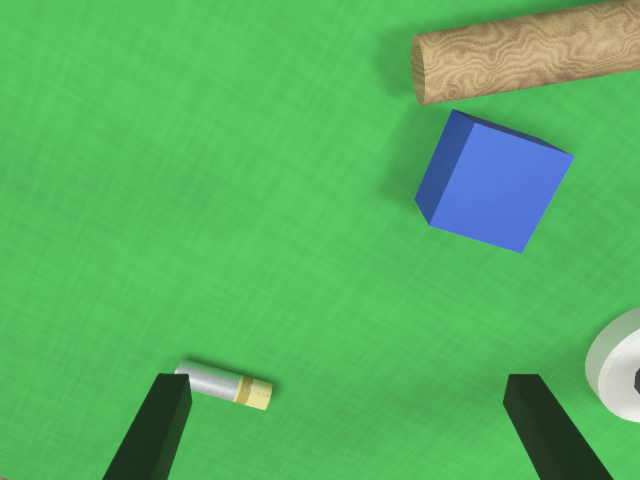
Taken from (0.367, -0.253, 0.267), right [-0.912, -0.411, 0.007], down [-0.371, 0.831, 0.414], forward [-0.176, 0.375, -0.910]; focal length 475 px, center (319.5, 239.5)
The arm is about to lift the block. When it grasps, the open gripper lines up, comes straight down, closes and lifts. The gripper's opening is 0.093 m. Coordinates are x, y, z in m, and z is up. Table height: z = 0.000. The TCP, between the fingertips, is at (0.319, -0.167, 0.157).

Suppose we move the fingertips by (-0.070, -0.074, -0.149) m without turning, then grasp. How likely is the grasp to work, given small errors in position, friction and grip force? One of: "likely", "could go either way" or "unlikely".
could go either way
